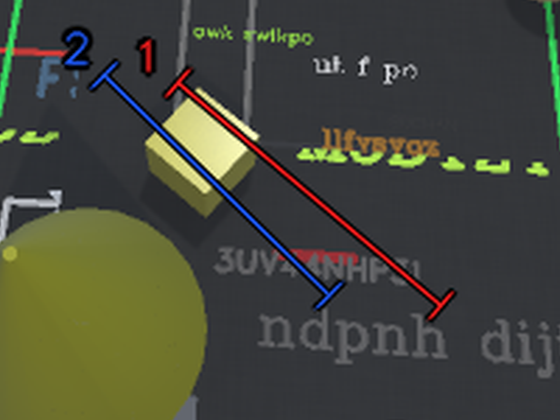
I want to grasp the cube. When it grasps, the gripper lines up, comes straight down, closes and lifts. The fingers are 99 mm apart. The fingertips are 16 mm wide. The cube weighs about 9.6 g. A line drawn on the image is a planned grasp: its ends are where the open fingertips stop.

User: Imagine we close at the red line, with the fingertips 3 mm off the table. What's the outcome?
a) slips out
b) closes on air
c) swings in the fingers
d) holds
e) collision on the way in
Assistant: a
